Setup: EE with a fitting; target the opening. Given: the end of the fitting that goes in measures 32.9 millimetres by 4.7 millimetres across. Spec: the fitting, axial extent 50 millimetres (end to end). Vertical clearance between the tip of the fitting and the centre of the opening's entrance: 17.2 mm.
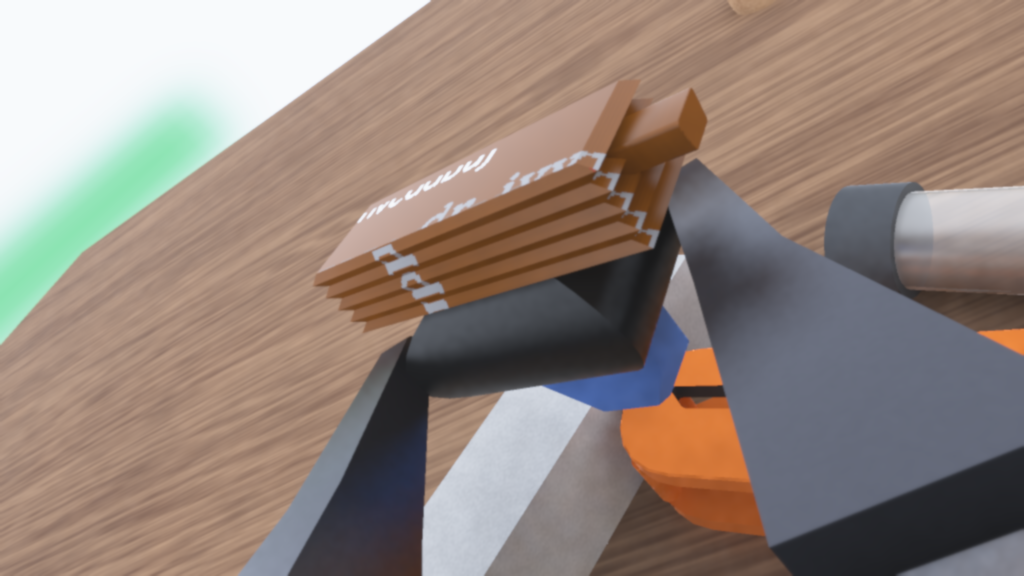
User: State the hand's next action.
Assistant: Swing the fitting's tail end 6° nearer to the camera, pivoting on its leading end. Twist it 3° clockwise, as seen from its tail end. Shift the fitting 17.8 mm to the right and 1.7 mm further from the camera. Then push it straight in.
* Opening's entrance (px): (748, 396)
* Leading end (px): (631, 403)
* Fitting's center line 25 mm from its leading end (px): (550, 308)
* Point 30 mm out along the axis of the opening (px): (681, 292)
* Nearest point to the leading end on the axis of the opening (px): (711, 339)
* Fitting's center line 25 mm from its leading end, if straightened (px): (558, 312)
